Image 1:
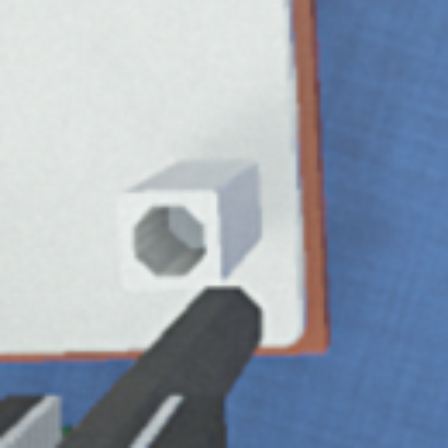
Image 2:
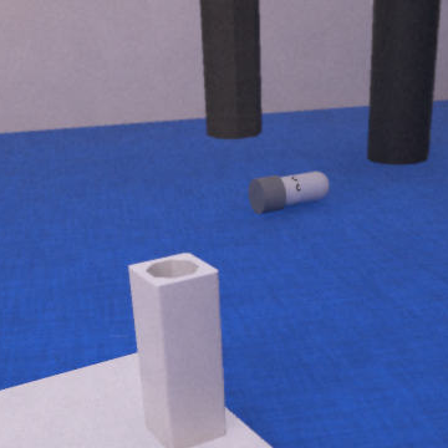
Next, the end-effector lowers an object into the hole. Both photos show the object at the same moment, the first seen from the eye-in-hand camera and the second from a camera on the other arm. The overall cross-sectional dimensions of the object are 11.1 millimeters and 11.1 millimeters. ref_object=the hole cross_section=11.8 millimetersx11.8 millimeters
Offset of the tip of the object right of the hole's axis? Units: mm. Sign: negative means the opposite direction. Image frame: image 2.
+16
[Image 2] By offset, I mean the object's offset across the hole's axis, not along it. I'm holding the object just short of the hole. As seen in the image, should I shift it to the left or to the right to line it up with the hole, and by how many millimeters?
To the left, 16 mm
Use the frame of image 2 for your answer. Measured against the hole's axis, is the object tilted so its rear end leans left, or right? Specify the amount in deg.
0.0°
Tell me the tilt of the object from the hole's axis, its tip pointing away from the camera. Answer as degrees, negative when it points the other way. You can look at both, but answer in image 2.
0.0
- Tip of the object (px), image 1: (224, 323)
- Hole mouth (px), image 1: (169, 241)
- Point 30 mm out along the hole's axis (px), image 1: (124, 277)
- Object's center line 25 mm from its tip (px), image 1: (189, 368)
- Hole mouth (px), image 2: (172, 268)
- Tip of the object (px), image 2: (234, 133)
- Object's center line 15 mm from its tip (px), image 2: (231, 59)
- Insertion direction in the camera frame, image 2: [0.04, 0.88, 0.47]
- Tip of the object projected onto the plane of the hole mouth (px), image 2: (239, 265)
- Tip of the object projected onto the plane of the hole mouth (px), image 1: (256, 281)
